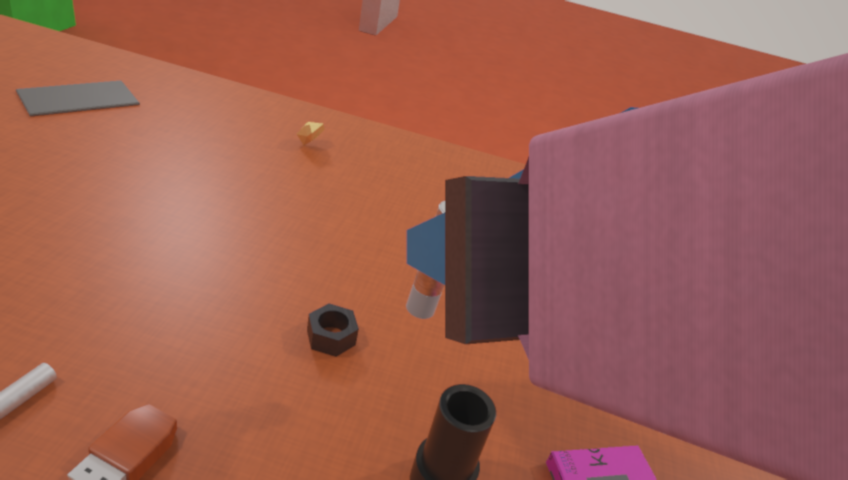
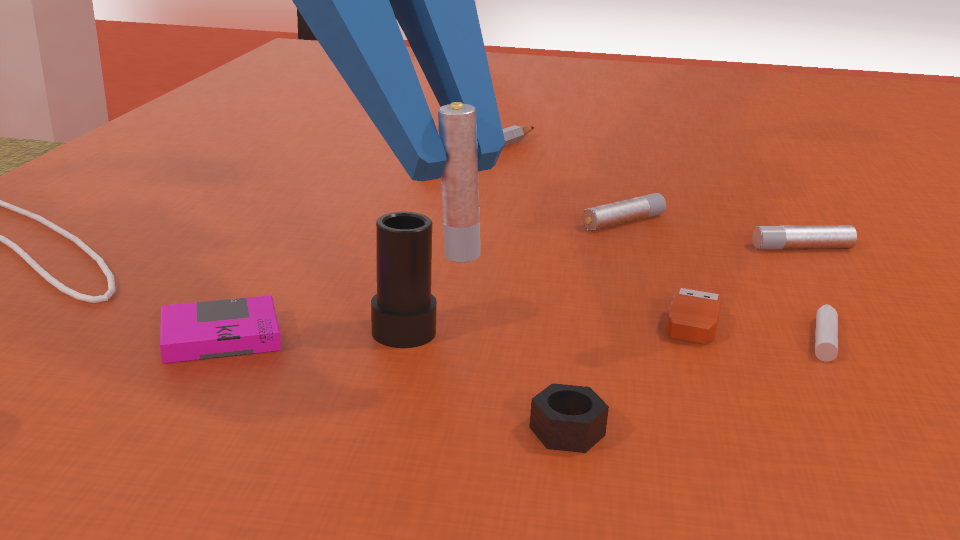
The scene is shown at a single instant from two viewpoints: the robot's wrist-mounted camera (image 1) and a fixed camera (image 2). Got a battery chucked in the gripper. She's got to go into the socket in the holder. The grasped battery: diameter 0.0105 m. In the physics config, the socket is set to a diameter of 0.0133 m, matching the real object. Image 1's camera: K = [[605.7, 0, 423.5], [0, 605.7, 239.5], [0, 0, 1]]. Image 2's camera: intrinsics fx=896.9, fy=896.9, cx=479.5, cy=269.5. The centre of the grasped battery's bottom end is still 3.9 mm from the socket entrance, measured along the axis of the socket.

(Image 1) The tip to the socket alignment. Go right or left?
right
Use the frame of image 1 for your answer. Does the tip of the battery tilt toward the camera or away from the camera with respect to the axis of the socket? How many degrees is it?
toward, 1°
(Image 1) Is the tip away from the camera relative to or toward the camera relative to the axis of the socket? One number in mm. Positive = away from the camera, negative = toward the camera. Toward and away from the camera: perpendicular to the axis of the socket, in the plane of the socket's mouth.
32.4
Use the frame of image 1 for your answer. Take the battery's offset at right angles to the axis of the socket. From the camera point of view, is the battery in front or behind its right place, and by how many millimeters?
Behind, 32.4 mm
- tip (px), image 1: (420, 309)
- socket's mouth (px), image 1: (468, 406)
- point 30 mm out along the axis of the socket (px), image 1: (492, 339)
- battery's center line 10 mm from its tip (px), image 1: (427, 288)
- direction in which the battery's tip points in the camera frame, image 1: [-0.26, 0.79, 0.56]
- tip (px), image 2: (462, 255)
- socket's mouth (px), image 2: (404, 221)
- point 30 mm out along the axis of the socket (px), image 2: (404, 132)
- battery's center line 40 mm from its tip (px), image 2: (457, 122)
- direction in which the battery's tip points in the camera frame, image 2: [0.03, 0.90, 0.43]
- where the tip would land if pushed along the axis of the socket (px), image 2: (462, 267)
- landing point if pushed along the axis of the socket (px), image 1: (418, 317)
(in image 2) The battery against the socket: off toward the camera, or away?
toward the camera
